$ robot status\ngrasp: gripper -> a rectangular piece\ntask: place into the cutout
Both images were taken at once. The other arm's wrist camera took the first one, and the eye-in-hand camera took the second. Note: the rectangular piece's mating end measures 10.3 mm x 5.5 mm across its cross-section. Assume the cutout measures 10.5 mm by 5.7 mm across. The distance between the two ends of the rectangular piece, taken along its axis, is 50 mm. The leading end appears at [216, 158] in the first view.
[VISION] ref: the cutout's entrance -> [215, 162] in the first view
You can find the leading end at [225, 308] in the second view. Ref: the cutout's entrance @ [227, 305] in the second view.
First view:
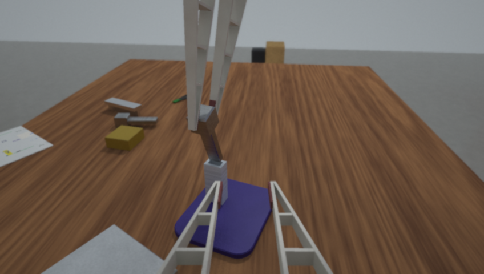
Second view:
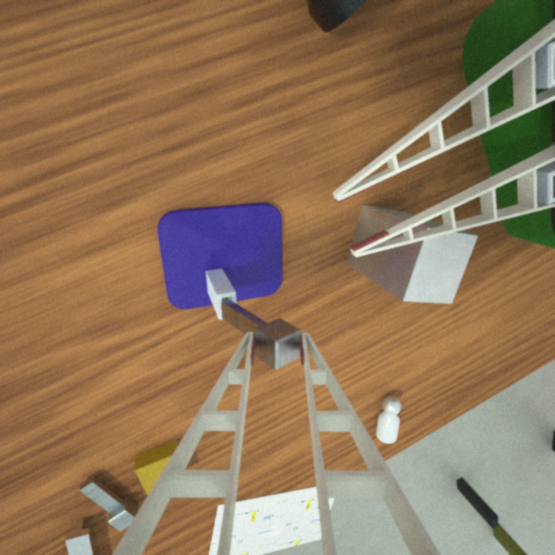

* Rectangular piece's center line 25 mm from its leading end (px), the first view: [208, 137]
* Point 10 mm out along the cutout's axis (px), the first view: [214, 151]
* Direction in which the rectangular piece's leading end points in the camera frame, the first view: [0.13, 0.67, 0.73]
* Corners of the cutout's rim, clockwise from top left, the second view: [221, 297], [231, 296], [233, 313], [222, 315]
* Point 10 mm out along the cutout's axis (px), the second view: [231, 314]
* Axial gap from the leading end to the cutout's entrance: 2.8 mm
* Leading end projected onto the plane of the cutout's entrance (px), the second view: [224, 306]
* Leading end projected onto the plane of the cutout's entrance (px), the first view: [216, 161]
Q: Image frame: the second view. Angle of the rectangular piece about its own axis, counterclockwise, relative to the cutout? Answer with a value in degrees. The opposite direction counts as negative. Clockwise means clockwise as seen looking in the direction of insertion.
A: -1.1
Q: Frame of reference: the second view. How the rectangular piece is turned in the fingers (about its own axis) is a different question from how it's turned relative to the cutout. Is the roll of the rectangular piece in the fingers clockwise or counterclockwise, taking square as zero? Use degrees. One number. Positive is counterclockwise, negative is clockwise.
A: 0.0
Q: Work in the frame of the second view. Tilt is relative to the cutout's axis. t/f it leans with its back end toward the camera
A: false
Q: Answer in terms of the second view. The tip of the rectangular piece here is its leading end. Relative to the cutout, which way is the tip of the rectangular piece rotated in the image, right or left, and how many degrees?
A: Left, 19.3 degrees
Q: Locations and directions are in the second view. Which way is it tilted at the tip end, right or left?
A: left
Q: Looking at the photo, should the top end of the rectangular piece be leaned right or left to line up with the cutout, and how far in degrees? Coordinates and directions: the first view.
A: Right, 10.1°
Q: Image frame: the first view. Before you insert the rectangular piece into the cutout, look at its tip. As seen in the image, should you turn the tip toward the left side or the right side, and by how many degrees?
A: The left side, 10.1 degrees
